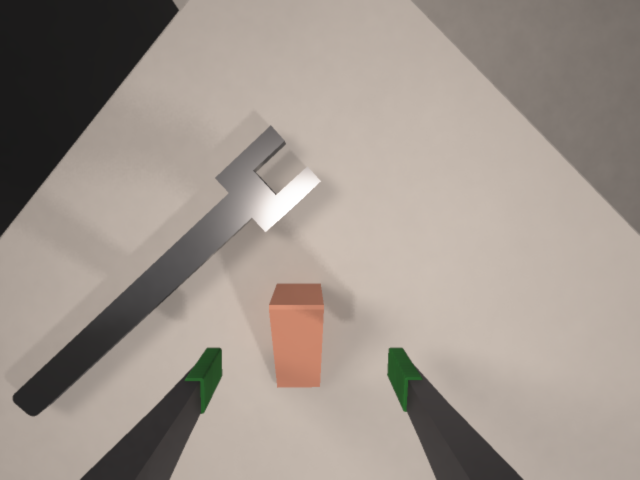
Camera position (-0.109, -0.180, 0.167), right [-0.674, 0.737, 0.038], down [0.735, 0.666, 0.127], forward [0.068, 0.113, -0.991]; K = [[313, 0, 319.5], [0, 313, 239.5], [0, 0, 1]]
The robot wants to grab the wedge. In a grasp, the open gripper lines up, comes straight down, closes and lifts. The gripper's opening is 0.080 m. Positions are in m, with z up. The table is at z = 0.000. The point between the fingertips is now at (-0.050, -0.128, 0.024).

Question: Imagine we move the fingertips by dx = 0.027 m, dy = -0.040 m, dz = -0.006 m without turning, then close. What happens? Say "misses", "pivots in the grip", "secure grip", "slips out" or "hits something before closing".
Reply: hits something before closing
